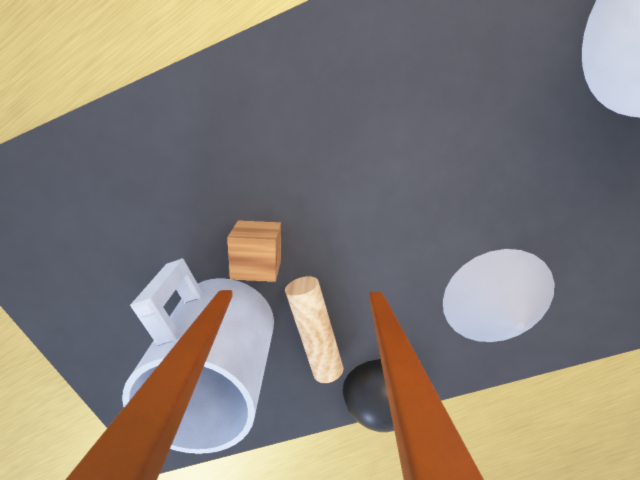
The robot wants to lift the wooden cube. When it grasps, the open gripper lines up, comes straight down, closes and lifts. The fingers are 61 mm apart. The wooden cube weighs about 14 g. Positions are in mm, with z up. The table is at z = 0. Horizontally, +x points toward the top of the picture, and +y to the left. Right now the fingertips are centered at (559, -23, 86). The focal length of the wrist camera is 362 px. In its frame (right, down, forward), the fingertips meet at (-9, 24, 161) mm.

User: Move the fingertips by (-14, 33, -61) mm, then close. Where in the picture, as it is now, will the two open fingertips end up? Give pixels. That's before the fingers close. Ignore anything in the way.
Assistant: (205, 258) and (303, 260)

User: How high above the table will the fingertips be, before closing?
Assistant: 25 mm

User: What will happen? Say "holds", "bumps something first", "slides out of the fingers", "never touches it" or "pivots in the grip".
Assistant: holds

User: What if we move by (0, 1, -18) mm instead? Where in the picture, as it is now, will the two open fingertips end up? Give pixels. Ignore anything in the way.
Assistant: (239, 273) and (363, 274)

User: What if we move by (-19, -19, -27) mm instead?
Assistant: (283, 297) and (397, 298)
